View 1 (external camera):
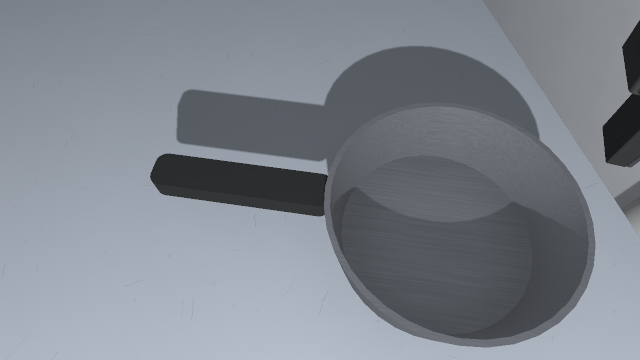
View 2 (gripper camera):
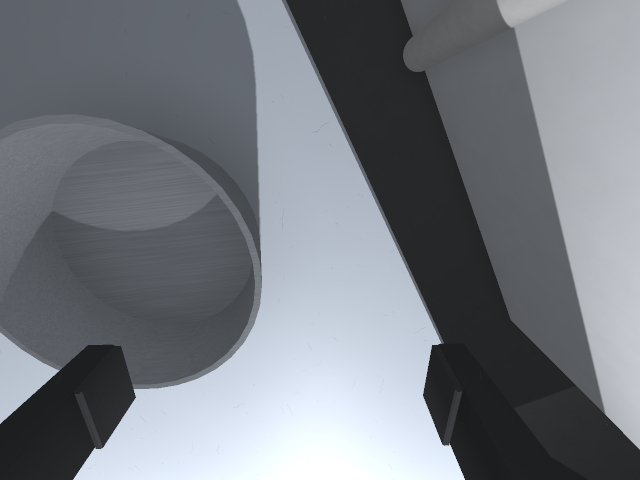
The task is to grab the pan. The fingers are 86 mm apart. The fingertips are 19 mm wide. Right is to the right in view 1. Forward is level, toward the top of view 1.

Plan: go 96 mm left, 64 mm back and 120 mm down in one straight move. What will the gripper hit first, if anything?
The pan
